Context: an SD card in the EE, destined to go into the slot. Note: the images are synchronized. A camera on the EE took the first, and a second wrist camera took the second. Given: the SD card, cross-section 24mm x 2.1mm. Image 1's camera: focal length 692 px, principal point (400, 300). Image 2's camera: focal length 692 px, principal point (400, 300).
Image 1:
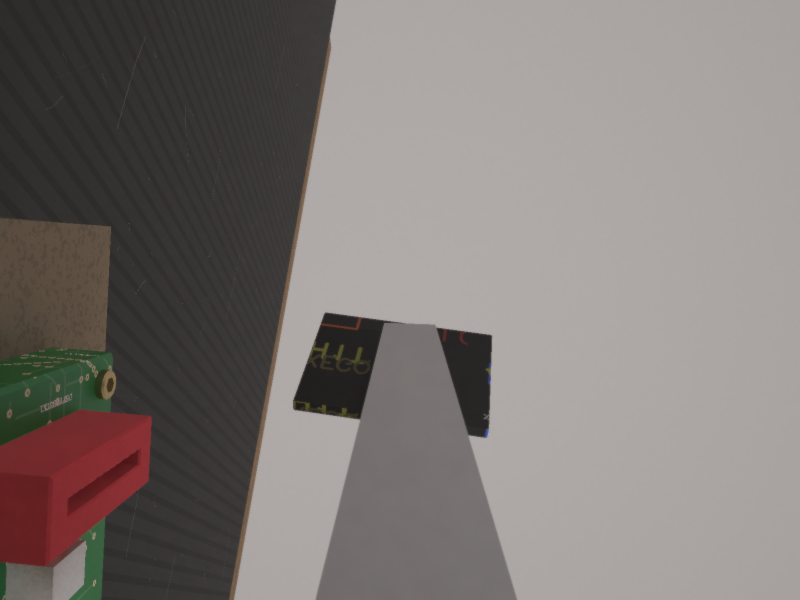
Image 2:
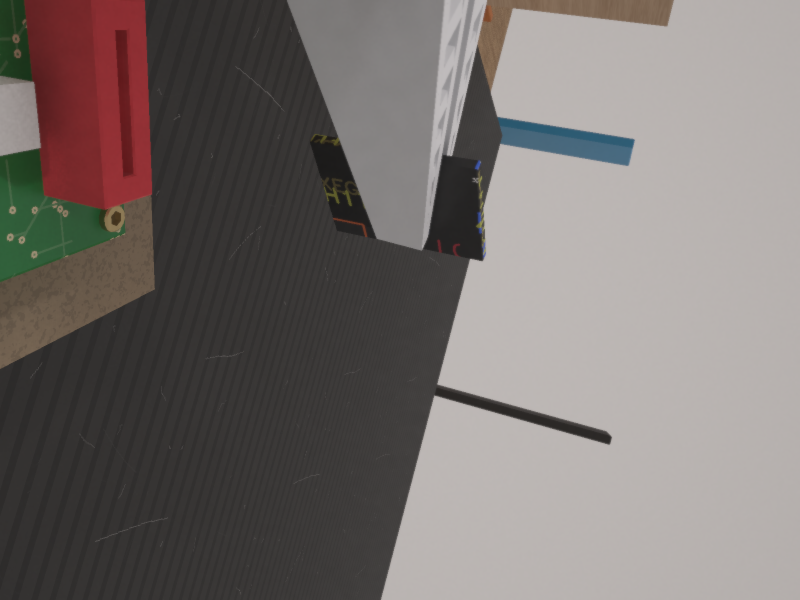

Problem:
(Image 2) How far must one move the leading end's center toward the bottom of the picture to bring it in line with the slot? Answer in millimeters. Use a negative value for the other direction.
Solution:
-7.2
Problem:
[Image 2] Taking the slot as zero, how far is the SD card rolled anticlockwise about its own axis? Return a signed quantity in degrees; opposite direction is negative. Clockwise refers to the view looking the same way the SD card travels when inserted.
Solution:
+32
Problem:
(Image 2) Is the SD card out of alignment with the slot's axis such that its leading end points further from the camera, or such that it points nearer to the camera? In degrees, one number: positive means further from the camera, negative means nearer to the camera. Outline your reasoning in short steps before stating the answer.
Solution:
If it were straight, the SD card would be seen about 66° from end-on
It's seen about 63° from end-on
Its back end leans 66 - 63 = 3° nearer to the camera, so its leading end points further from the camera
Answer: +3
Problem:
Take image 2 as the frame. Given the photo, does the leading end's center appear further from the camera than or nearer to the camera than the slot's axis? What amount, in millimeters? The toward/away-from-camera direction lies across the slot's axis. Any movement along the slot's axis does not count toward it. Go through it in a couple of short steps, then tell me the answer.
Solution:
Image 2: leading end at (325, 185), slot at (126, 106)
Image 1: leading end at (309, 357), slot at (108, 480)
Let g be the gap along the axis, d the offset away from image 2's camera, and s the offset downward in image 2
s ≈ 7.2 mm
In image 2 it looks 37.3 mm out along the axis: 0.77 g + 0.63 d - 0.02 s = 37.3
In image 1 it looks -24.0 mm across the axis (down is positive): -0.99 d - 0.11 s = -24.0
Solving: g = 29.4 mm, d = 23.4 mm
Answer: Further, 23.4 mm
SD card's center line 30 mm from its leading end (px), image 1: (478, 381)
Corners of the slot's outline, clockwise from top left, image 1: (68, 499), (140, 449), (139, 465), (68, 518)
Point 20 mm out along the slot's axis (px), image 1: (229, 491)
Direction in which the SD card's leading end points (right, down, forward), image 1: [-0.99, -0.13, 0.06]
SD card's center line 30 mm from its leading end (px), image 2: (471, 212)
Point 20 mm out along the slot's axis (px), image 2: (226, 124)
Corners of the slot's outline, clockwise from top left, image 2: (116, 30), (128, 30), (135, 174), (124, 177)
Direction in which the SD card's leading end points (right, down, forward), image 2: [-0.92, -0.22, 0.32]
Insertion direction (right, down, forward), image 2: [-0.93, -0.23, 0.27]
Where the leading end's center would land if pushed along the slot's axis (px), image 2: (197, 159)
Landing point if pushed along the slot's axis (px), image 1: (147, 343)
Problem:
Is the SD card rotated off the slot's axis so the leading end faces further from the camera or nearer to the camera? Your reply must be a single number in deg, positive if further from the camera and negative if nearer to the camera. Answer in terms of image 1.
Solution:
+1
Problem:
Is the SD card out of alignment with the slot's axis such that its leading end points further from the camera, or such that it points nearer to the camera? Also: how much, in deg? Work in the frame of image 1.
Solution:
Further, 1 degree
